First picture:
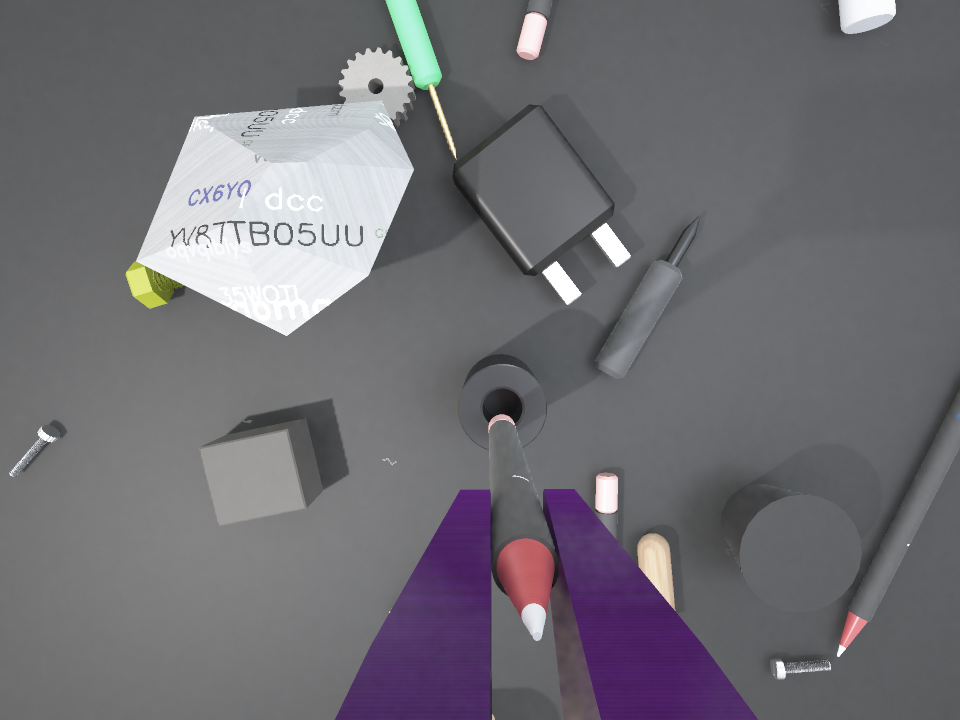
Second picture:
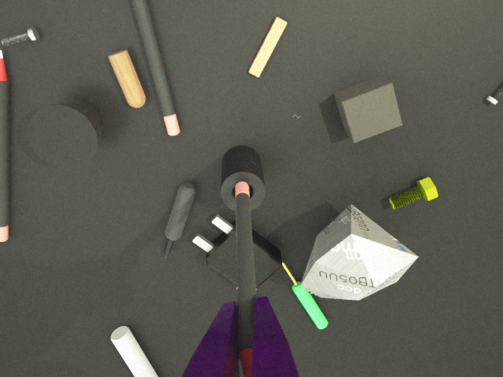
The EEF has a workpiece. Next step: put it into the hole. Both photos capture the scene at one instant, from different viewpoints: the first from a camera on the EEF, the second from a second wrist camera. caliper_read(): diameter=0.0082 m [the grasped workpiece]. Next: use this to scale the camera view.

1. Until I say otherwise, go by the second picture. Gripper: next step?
Tilt the workpiece's back end 3° towards the camera, pivoting on its leading end. Shift the workpiece 5.4 mm away from the camera. Then slide it straight in.
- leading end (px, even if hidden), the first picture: (501, 427)
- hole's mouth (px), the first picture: (502, 408)
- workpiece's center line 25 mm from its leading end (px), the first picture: (503, 439)
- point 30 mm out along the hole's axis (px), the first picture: (504, 426)
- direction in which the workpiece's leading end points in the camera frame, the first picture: [0.01, -0.03, 1.00]
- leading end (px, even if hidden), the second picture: (242, 186)
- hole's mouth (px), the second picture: (243, 193)
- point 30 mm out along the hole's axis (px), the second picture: (244, 217)
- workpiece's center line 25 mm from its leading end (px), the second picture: (242, 208)
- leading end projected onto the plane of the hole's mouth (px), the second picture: (241, 185)
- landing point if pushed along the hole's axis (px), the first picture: (501, 425)
